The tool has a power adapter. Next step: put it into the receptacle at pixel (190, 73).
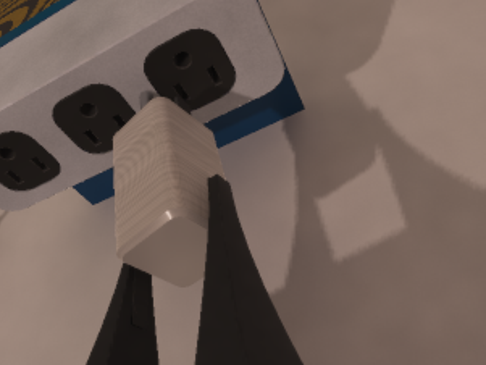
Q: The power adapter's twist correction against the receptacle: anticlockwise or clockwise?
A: The twist correction is clockwise.
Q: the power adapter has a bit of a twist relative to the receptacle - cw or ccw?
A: ccw
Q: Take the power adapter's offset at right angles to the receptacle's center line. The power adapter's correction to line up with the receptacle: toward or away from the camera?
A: Toward
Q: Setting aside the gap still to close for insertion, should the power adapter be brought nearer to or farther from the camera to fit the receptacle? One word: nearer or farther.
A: nearer
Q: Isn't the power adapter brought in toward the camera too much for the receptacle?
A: No
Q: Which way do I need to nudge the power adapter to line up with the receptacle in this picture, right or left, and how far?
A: Right, 12.5 mm
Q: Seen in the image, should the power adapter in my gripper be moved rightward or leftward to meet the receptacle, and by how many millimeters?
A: Rightward, 12.5 mm
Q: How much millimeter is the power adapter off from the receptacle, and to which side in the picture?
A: 12.5 mm to the left
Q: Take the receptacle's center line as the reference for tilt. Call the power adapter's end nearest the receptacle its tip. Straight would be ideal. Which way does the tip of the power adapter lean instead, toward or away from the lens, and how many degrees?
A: Away from the lens, 2.2°
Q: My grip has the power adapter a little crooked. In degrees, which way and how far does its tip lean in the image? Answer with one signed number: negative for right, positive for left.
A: 1.9°
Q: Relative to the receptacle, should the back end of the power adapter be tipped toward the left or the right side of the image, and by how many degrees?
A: Toward the left side, 1.9 degrees
